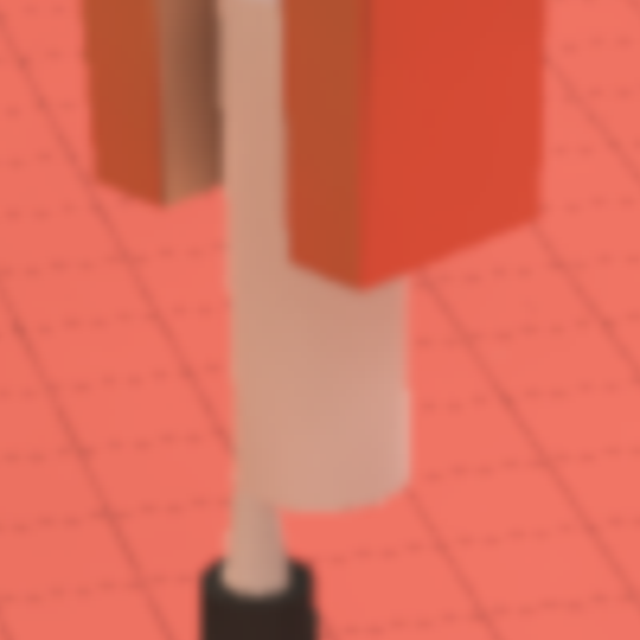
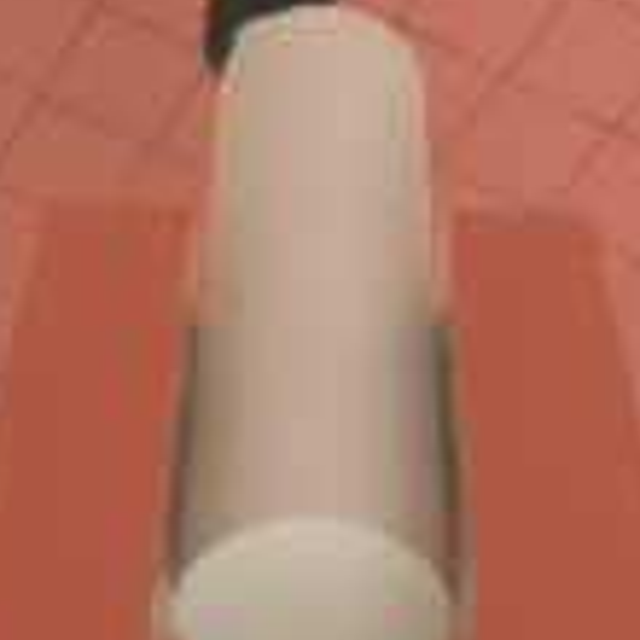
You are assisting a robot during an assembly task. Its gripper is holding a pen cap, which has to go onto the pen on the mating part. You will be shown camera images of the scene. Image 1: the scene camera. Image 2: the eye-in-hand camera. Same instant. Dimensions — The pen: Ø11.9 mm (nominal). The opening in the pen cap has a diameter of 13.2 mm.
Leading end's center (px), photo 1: [322, 475]
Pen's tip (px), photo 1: [253, 474]
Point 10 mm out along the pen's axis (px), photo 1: [250, 373]
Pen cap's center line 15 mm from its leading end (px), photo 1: [317, 322]
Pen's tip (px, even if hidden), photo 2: [262, 125]
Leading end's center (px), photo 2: [321, 86]
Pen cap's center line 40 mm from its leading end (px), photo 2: [314, 496]
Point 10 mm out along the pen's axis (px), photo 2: [257, 210]
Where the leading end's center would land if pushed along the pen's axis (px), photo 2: [321, 85]
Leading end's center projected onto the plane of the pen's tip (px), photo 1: [322, 476]
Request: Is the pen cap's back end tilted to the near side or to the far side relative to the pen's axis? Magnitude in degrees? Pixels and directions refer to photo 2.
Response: 0.0°
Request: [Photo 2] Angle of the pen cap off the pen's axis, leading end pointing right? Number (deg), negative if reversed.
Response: 0.0
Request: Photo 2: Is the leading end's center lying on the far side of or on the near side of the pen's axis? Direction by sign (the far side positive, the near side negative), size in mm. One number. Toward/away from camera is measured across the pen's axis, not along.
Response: -4.2
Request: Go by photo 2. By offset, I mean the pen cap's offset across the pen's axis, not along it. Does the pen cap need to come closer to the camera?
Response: No.
